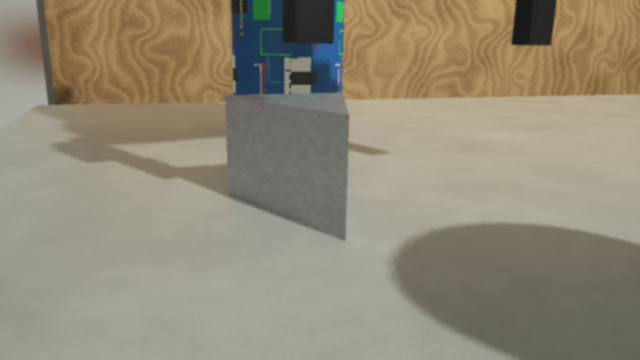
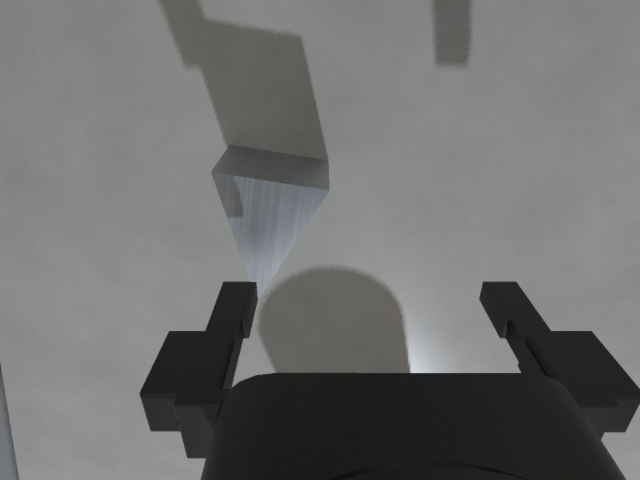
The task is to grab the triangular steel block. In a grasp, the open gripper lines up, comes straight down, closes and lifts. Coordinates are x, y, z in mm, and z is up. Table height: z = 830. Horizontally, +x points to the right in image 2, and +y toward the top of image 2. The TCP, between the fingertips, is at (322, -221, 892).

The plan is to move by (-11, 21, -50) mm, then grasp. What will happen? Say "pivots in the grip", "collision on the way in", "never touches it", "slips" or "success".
collision on the way in
